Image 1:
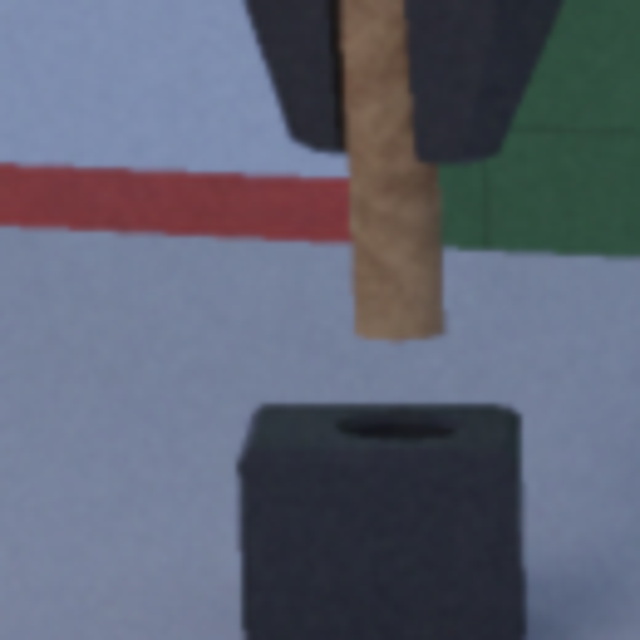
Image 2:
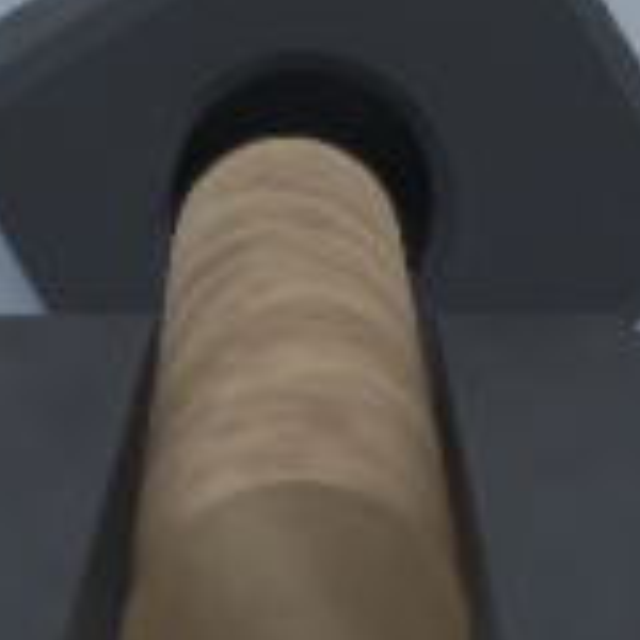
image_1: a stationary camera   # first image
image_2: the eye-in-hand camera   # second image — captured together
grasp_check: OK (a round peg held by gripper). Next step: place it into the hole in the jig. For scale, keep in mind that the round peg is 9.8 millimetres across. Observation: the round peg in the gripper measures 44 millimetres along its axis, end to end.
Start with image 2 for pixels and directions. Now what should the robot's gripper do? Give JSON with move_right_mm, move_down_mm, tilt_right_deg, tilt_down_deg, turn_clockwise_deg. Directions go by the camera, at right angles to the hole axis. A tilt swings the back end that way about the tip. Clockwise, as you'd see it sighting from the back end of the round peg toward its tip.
{"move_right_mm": 0.6, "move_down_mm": 0.6, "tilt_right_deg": -1, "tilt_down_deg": 0, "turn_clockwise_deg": 0}

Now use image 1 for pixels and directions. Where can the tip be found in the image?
(399, 332)

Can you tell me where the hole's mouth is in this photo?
(400, 425)

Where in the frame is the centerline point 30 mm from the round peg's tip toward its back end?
(389, 62)

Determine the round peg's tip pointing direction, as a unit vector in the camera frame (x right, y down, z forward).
[0.05, 1.00, 0.04]

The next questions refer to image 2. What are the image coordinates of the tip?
(286, 255)

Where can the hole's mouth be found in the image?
(301, 210)

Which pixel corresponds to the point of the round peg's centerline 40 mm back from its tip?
(296, 609)

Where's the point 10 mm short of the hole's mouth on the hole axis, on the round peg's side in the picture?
(301, 265)

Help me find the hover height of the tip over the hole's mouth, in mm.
10.6 mm

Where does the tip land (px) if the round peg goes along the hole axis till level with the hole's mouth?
(288, 197)

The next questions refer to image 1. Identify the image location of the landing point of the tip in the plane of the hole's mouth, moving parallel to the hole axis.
(402, 427)

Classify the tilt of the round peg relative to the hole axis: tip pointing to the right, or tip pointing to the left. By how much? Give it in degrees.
right, 1°

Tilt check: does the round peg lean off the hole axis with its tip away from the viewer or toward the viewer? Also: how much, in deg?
0°
